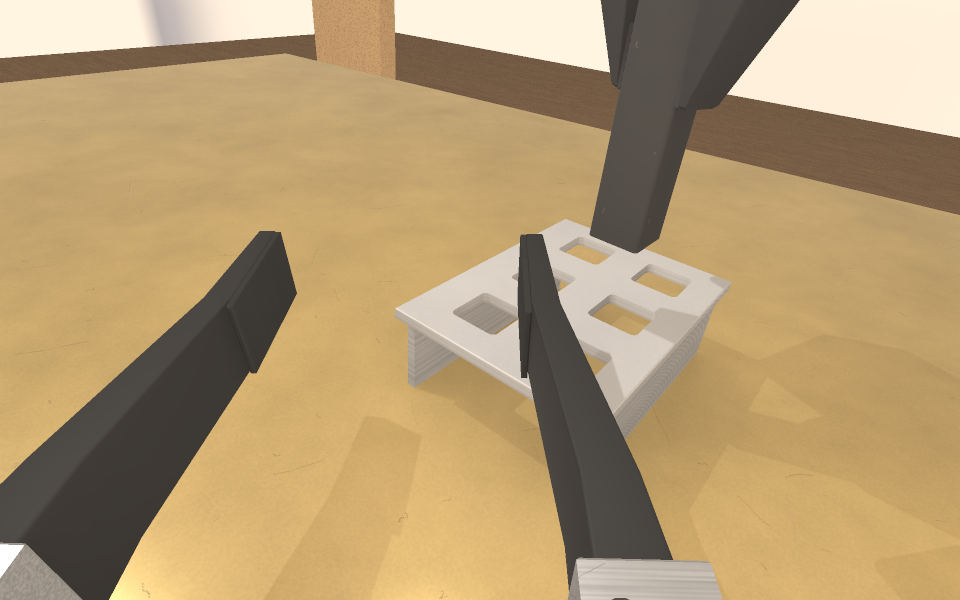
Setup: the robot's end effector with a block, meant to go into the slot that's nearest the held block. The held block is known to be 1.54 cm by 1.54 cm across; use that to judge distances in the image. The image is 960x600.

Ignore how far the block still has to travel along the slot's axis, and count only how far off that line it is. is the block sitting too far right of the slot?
no
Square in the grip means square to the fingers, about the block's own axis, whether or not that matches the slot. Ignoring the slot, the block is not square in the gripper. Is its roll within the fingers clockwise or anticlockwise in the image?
Anticlockwise
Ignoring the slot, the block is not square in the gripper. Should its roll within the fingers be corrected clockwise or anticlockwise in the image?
Clockwise
